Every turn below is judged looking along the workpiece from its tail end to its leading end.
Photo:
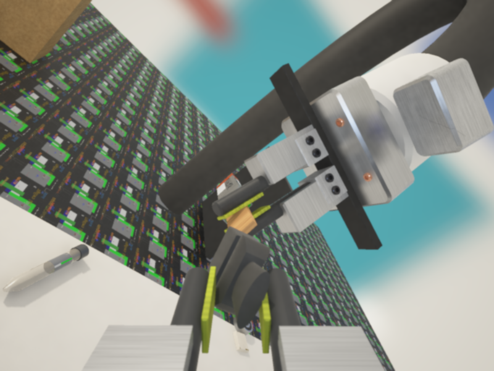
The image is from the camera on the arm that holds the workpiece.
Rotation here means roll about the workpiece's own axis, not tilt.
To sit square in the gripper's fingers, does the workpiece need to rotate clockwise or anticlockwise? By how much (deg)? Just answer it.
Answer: Anticlockwise, 26.1°

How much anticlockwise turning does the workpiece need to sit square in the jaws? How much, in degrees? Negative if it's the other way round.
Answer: 26.1
